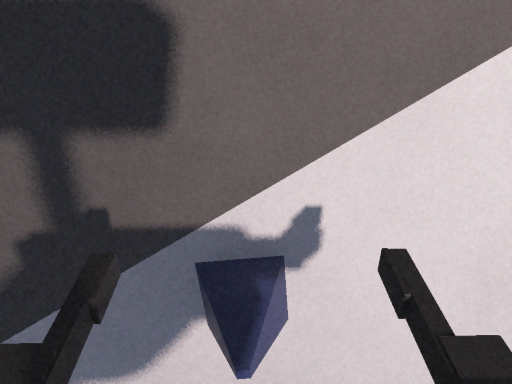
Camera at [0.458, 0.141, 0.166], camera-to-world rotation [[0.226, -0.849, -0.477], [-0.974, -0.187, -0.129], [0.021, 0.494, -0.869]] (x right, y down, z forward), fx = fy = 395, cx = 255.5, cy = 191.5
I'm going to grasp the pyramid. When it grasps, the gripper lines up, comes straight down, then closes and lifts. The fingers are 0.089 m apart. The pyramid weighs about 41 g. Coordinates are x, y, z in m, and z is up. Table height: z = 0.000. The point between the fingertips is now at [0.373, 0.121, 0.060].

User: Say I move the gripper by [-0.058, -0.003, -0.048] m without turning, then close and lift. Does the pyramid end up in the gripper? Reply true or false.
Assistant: true

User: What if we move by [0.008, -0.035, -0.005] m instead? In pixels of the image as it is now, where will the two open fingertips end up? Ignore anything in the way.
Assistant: [224, 251] and [473, 248]

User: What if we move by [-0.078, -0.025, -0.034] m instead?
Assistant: [178, 343] and [349, 340]
